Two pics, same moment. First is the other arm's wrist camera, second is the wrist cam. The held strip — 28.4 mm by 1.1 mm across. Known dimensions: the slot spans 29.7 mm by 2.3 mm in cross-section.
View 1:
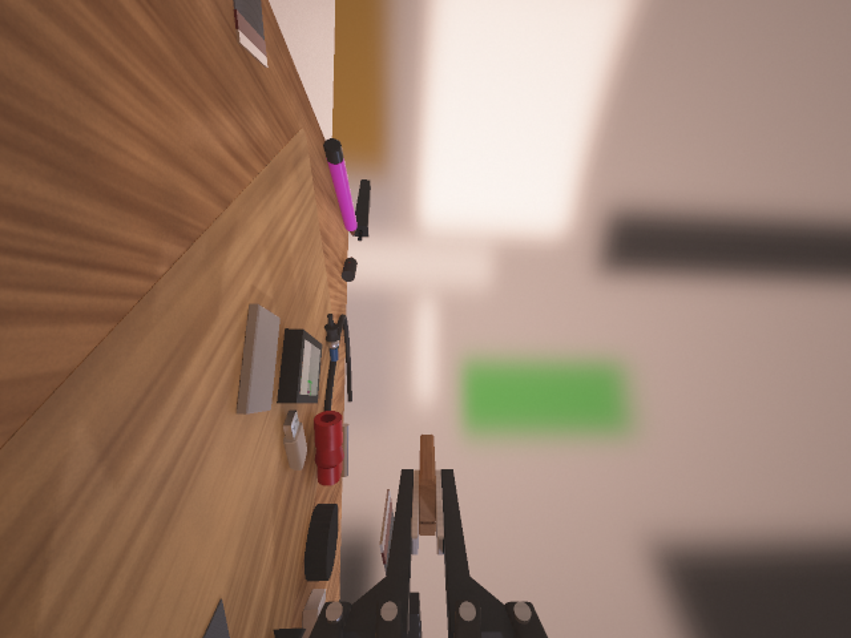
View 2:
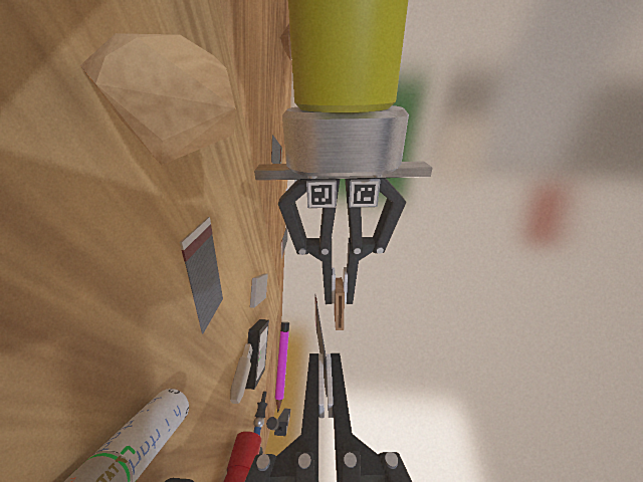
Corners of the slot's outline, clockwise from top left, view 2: (338, 295), (341, 295), (341, 328), (338, 328)
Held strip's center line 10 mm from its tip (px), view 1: (388, 532)
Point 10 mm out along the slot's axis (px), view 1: (427, 522)
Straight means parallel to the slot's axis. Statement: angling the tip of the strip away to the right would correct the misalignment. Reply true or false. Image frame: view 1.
true
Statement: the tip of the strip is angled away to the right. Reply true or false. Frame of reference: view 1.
false
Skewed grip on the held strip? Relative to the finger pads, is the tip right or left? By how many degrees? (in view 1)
Left, 7 degrees
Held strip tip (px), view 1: (384, 514)
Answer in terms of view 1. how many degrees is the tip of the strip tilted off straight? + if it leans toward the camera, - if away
+3°
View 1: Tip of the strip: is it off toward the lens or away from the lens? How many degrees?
Toward the lens, 3°
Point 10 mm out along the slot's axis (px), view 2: (340, 321)
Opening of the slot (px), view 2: (339, 312)
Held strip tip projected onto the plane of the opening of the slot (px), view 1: (384, 511)
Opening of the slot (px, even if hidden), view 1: (427, 503)
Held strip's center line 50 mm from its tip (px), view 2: (324, 368)
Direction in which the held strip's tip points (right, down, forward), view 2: [-0.12, -0.43, 0.90]
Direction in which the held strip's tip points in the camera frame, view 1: [-0.12, -0.96, -0.26]
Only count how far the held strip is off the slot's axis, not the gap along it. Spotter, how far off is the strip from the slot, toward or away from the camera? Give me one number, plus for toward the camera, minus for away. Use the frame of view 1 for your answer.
+3 mm
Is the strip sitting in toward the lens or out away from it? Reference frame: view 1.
in
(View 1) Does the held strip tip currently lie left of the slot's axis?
Yes
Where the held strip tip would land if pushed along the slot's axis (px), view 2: (315, 307)
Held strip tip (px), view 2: (315, 309)
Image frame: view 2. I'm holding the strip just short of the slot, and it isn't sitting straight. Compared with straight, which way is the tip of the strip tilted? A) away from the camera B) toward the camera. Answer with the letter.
B
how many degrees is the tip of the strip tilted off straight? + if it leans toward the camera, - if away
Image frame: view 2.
+4°
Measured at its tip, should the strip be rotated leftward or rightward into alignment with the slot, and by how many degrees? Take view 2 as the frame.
Rightward, 7°
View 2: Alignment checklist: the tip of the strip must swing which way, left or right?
right
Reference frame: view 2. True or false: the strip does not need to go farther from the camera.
False
